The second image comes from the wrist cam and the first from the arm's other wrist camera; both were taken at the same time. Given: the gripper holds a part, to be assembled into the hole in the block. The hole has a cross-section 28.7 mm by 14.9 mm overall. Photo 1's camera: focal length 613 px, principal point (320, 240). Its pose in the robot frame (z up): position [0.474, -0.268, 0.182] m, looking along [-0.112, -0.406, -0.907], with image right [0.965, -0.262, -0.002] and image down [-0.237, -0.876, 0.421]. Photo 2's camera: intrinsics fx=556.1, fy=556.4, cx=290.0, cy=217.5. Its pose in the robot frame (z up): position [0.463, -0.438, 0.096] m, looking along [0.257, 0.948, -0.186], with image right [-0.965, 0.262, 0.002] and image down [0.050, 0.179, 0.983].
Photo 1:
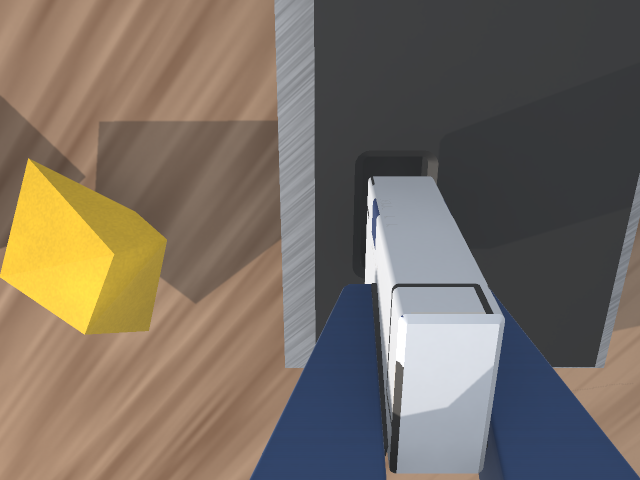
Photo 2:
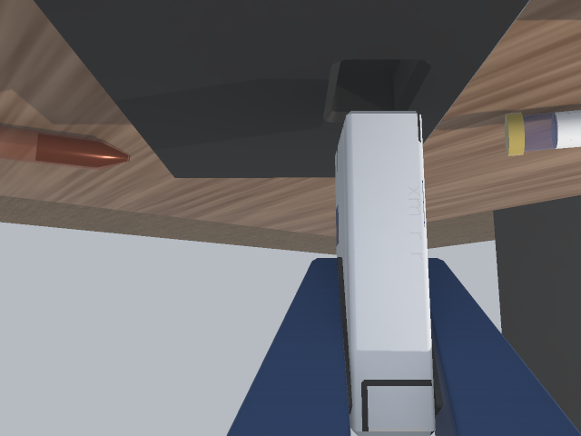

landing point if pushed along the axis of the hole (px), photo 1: (393, 219)
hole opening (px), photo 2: (371, 95)
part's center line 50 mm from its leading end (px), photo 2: (380, 383)
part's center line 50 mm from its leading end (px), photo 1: (435, 371)
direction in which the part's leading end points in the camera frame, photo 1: [0.00, -0.42, 0.91]
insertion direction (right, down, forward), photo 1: [0.00, -0.42, 0.91]
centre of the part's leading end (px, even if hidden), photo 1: (397, 234)
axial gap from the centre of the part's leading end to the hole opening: 0.86 cm
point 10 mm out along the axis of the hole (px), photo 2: (372, 140)
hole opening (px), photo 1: (393, 217)
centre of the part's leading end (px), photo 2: (373, 133)
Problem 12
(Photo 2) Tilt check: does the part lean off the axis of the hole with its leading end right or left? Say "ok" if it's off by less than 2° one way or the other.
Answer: ok
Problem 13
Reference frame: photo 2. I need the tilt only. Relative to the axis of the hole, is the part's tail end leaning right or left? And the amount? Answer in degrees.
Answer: left, 0.1°
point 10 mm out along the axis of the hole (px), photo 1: (398, 235)
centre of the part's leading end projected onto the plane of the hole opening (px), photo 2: (372, 94)
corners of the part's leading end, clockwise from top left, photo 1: (372, 179), (428, 179), (420, 284), (368, 284)
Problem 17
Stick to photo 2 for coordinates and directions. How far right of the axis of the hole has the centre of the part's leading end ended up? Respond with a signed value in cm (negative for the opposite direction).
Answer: 0.02
